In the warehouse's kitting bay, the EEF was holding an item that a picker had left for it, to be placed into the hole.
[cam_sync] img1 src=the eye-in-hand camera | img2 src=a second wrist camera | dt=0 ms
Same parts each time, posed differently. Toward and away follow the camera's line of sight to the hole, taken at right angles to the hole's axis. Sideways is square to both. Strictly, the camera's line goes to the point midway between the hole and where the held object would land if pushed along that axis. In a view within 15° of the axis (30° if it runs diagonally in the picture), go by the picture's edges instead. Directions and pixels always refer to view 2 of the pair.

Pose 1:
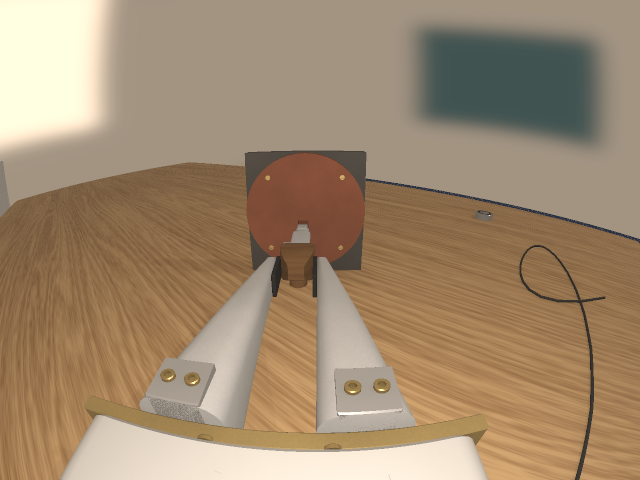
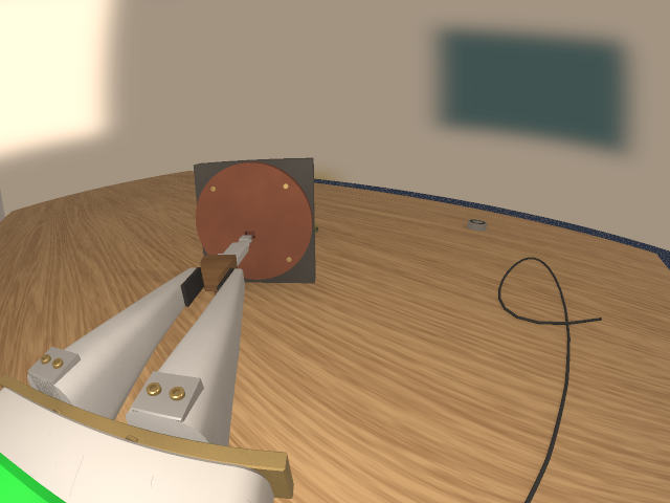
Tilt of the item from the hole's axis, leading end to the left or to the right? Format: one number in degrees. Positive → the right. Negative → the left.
0
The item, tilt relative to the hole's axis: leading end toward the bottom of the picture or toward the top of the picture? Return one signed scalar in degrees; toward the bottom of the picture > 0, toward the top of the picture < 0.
0
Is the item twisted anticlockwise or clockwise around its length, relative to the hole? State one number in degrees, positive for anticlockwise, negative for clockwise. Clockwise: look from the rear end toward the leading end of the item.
0
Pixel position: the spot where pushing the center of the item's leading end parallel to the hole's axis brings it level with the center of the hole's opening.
[249, 234]

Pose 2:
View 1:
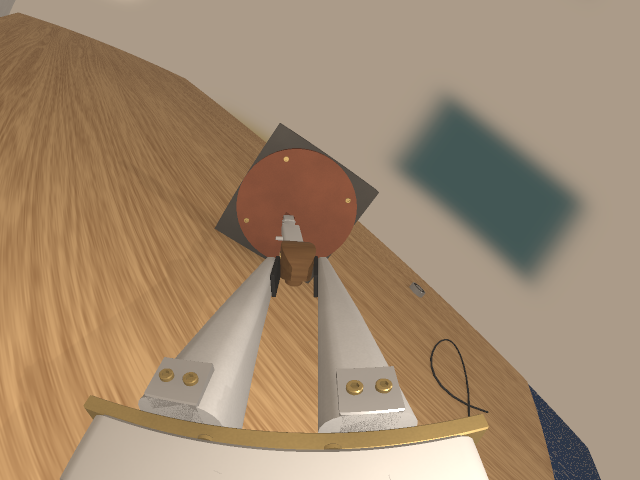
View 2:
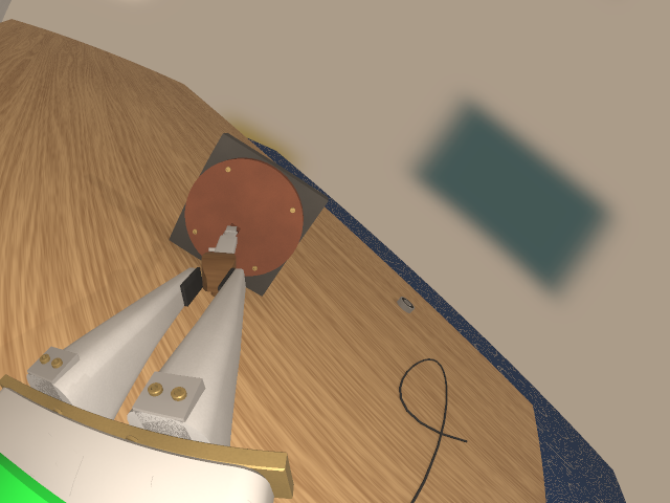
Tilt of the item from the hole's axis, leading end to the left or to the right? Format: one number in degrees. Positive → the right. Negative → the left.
-7
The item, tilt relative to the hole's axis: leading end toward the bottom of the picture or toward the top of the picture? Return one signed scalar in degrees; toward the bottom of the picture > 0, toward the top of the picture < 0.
-5
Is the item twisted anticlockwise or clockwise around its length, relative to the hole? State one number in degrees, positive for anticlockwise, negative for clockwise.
26
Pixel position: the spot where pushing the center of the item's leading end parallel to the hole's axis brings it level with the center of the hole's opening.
[234, 226]

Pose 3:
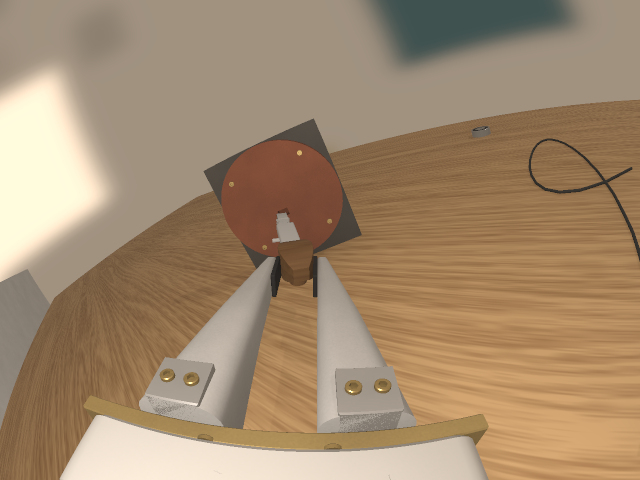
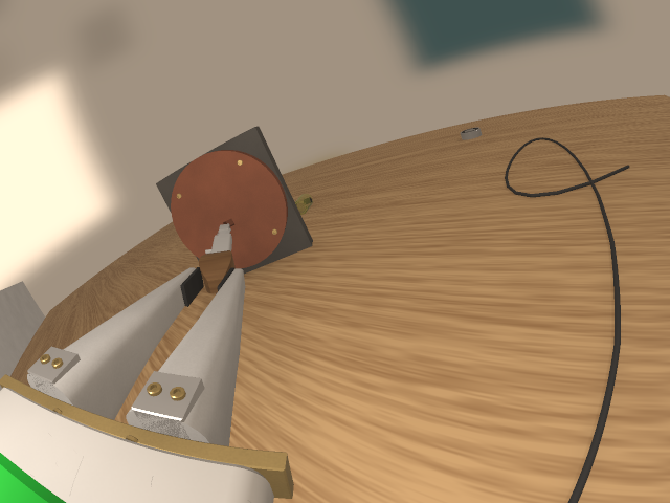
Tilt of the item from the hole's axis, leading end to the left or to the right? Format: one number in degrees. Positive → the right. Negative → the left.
-13
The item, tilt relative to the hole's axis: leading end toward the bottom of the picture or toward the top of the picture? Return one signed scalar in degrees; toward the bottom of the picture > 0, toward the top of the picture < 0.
-6
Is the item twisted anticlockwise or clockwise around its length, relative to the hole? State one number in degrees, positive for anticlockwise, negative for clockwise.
-21
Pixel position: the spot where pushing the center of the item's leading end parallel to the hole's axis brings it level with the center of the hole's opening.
[227, 224]

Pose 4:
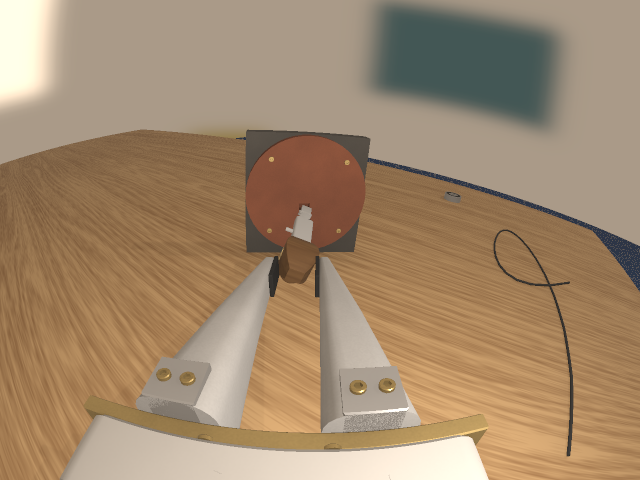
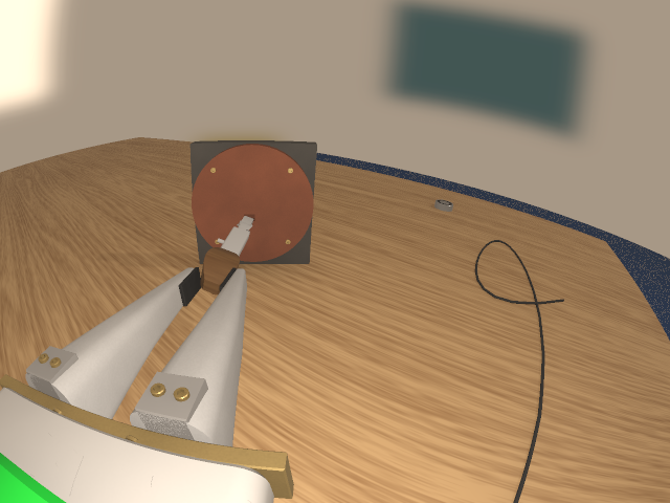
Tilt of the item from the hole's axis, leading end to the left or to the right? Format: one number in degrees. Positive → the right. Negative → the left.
10
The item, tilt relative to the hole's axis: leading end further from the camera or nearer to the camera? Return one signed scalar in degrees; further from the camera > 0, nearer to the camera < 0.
-10
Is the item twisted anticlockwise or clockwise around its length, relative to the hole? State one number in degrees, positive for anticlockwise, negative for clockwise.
-18
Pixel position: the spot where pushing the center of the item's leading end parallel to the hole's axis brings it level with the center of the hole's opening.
[249, 214]

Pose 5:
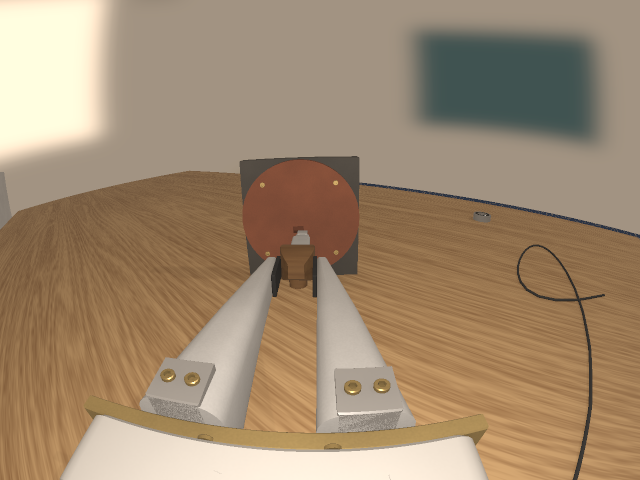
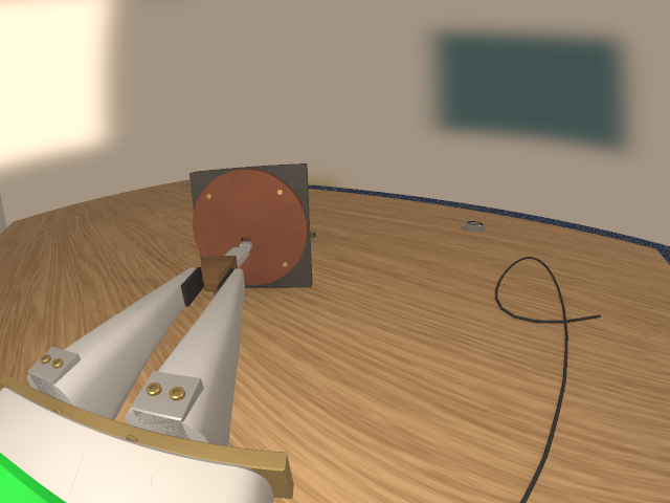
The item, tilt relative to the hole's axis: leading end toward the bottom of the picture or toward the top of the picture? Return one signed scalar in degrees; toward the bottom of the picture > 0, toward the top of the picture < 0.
3
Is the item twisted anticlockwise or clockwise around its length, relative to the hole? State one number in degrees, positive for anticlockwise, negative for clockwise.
-1
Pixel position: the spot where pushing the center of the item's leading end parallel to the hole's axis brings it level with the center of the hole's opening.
[250, 240]

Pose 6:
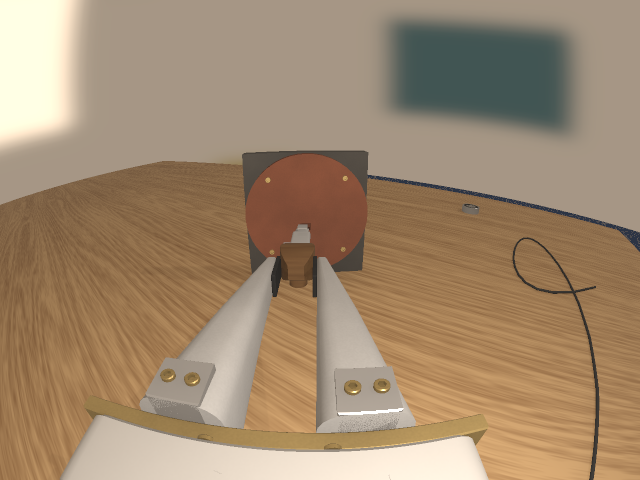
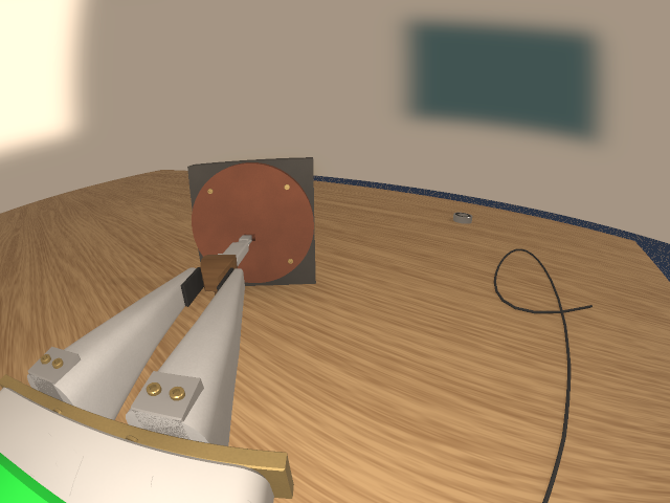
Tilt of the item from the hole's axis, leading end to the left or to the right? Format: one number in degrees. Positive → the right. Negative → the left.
5
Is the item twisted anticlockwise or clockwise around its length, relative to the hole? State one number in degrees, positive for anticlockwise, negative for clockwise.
0
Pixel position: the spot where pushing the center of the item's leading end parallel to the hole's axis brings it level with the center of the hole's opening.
[247, 237]
